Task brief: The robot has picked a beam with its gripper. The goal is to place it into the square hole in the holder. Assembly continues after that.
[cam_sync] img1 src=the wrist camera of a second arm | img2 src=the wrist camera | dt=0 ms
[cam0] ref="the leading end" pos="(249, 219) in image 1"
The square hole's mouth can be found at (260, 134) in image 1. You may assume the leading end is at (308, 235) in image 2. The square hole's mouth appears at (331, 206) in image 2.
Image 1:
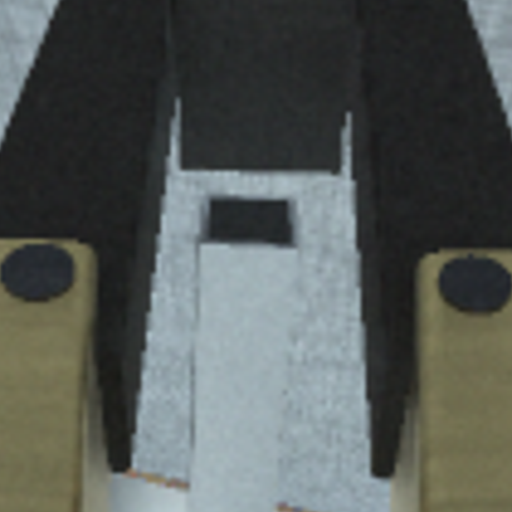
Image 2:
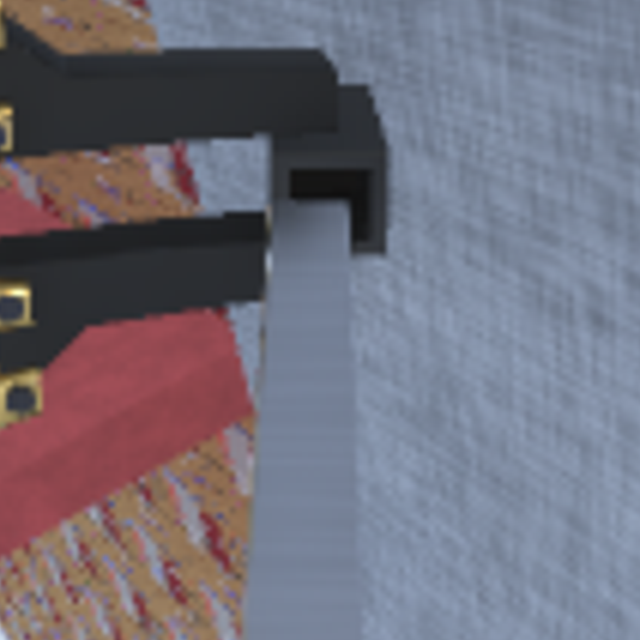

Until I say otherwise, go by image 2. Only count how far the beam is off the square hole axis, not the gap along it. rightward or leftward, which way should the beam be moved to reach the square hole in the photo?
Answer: rightward

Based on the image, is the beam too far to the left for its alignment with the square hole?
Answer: Yes

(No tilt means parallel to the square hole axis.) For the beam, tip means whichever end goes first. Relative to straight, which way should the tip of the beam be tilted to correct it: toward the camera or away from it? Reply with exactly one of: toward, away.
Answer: away
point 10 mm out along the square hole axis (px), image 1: (258, 217)
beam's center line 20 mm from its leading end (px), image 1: (239, 374)
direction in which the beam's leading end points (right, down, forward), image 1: [0.06, -0.94, -0.35]
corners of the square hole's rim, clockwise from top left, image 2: (290, 169), (372, 169), (371, 242), (290, 243)
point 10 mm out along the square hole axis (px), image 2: (336, 234)
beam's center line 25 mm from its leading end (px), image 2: (307, 325)
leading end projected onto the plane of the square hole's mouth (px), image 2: (306, 212)
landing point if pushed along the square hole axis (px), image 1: (251, 151)
